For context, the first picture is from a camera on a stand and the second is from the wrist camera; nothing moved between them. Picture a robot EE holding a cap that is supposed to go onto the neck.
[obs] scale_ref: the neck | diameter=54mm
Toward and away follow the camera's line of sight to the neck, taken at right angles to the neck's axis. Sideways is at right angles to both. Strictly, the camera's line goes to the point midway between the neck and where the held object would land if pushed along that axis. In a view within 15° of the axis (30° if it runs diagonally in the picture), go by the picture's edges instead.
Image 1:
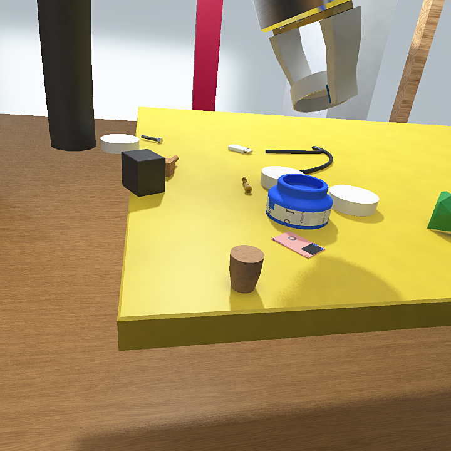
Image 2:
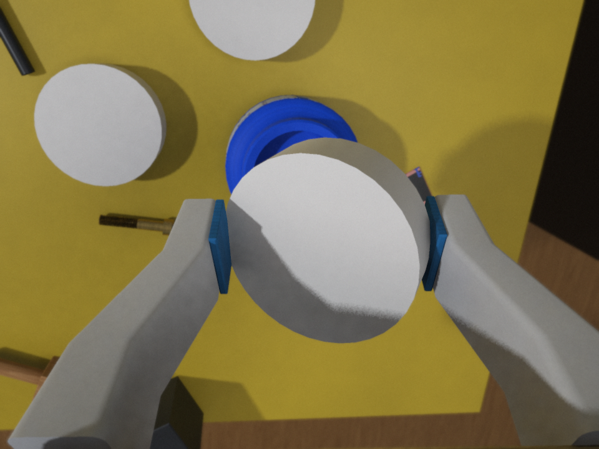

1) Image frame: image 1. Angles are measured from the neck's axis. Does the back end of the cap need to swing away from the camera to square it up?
No
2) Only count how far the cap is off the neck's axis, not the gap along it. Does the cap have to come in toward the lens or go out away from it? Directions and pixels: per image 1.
in
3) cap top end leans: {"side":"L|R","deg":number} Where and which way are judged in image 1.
{"side":"L","deg":20}
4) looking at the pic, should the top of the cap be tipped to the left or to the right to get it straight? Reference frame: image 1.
right
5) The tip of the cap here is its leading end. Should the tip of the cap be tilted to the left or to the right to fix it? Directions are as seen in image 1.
The tip should be tilted to the left.
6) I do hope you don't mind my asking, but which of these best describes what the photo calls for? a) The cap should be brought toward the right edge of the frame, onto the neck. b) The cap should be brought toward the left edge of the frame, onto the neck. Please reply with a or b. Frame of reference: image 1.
b
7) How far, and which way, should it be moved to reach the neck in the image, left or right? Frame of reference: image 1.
3 mm left
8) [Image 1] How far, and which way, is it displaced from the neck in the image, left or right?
3 mm right
